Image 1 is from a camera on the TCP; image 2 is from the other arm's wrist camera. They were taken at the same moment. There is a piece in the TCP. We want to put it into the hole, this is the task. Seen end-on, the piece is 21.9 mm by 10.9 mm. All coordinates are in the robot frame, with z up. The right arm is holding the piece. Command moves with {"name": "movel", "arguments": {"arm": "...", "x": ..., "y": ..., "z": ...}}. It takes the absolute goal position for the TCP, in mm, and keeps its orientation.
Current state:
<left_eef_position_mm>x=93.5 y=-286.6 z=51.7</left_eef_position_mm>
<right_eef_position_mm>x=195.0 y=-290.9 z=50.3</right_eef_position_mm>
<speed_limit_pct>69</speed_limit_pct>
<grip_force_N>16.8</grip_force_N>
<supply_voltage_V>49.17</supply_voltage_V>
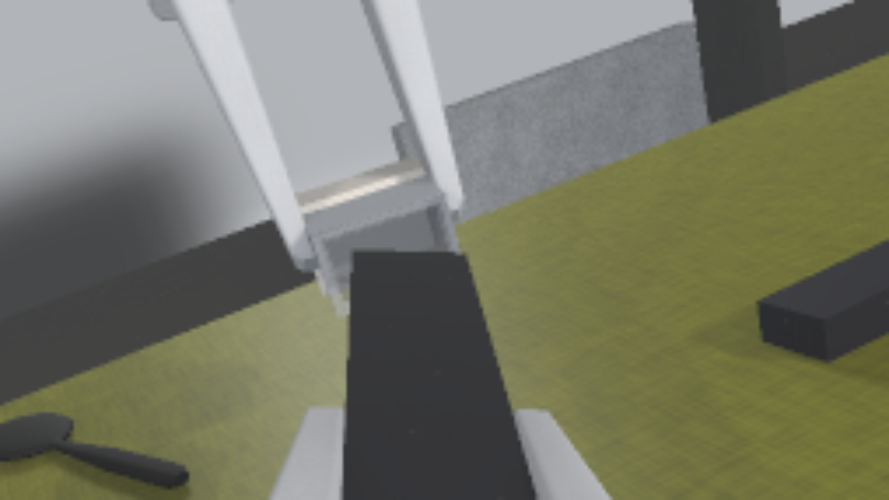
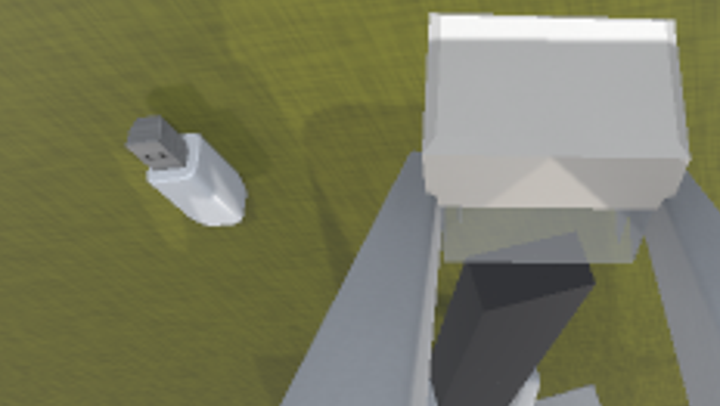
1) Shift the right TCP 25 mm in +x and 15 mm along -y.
{"name": "movel", "arguments": {"arm": "right", "x": 220.0, "y": -305.9, "z": 50.3}}
